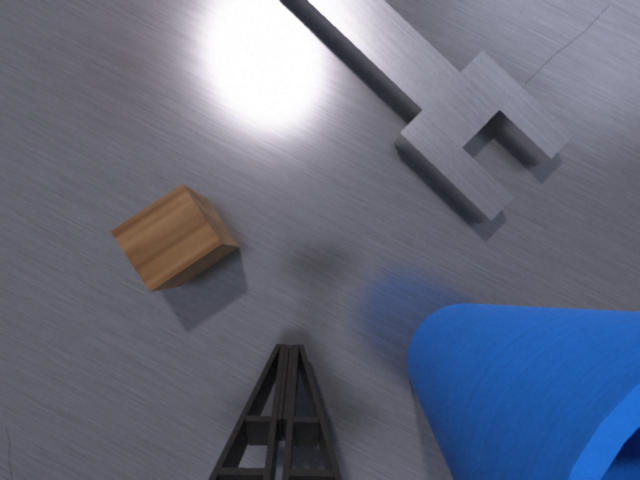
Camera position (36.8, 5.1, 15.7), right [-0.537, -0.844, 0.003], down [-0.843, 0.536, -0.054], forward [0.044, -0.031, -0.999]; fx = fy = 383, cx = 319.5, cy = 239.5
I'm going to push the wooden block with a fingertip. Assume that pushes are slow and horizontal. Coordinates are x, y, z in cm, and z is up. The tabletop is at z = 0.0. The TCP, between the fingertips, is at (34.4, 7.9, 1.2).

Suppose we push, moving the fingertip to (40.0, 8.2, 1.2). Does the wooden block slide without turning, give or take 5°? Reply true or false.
false

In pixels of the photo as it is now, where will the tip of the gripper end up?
(203, 234)

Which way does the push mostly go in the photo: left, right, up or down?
up
